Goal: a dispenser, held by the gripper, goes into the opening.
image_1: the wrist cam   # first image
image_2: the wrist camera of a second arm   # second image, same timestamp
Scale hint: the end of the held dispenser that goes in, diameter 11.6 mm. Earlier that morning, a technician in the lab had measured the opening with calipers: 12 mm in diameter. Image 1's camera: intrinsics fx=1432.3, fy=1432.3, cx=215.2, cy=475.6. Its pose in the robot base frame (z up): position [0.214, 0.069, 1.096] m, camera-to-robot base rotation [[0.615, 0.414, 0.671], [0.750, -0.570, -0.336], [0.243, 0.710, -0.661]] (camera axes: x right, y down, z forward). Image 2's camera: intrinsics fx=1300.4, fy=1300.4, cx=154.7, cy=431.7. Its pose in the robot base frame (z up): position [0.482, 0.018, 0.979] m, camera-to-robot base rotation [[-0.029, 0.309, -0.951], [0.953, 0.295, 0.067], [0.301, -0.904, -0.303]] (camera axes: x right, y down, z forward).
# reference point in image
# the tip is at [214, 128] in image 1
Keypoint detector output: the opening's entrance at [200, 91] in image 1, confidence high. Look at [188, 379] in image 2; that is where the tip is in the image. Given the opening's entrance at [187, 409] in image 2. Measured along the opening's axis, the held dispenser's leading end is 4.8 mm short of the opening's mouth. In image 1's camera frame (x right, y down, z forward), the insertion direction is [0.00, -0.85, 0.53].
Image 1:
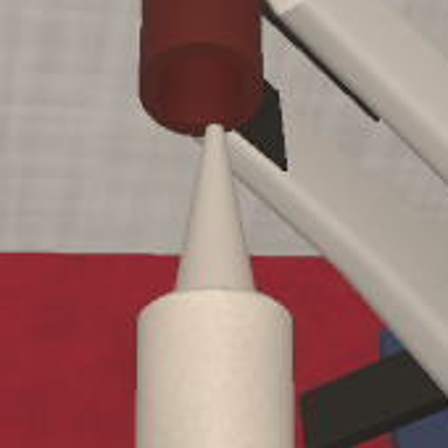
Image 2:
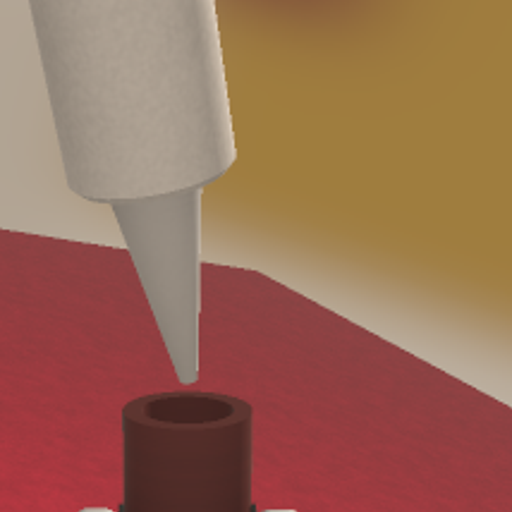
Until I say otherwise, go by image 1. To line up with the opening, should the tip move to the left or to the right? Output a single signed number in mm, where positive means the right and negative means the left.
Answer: -2

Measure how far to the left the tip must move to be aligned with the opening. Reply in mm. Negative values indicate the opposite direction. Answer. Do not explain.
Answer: 2

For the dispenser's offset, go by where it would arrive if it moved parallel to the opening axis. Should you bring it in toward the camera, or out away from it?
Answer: In toward the camera

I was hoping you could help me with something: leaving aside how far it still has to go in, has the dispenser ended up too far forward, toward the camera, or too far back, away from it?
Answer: back

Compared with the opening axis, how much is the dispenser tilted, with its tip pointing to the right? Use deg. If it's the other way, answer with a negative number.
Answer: -0.1

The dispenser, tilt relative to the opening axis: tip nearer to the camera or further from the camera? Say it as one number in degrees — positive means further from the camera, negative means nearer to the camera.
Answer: -14.8
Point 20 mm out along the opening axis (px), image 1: [200, 203]
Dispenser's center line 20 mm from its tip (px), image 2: [162, 231]
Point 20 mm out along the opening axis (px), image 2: [187, 255]
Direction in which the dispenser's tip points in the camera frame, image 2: [0.17, 0.86, 0.49]
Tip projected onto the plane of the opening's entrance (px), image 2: [188, 415]
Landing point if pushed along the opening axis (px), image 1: [214, 103]

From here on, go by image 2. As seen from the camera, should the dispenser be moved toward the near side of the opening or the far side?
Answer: far

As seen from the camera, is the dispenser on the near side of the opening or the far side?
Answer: near
